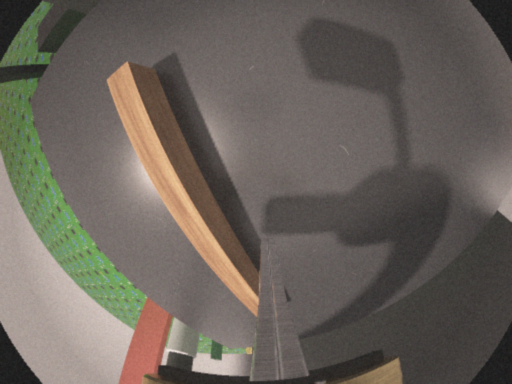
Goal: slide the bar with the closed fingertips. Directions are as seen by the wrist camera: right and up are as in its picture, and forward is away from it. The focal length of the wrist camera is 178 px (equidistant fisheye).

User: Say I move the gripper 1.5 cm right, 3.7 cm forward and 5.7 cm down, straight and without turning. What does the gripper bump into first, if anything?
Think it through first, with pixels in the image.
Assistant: Path of the gripper's tip: [266, 242] to [279, 286]
Height above the table: 2.1 cm to 1.3 cm
Nothing is in the way.
Answer: Nothing

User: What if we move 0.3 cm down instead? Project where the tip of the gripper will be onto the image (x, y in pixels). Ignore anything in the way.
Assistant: [267, 246]

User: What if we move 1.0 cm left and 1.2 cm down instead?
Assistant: [253, 258]

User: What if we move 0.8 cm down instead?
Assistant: [266, 253]

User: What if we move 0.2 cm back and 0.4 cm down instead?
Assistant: [267, 249]

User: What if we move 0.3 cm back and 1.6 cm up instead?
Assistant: [267, 220]
